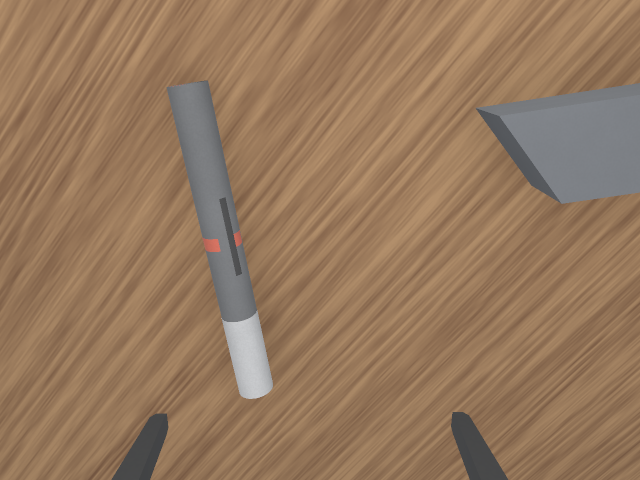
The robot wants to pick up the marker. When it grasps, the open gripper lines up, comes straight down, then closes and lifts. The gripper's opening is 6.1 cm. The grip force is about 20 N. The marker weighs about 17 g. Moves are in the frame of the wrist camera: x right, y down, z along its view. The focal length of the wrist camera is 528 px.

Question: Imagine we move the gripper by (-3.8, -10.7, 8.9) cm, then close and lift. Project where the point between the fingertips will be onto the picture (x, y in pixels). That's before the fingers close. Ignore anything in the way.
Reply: (215, 62)

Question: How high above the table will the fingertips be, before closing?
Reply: 0.6 cm

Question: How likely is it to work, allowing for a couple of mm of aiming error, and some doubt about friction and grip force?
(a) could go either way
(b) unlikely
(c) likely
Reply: b
